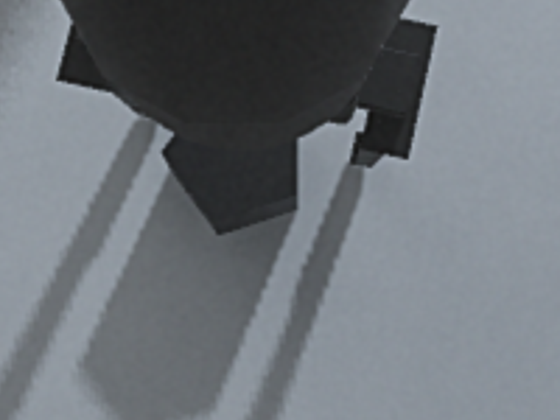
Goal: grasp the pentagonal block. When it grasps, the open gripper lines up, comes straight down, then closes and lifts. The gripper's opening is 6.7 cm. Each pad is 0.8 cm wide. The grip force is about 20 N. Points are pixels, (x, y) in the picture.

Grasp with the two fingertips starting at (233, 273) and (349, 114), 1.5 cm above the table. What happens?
A finger catches its edge, and pushes it aside.
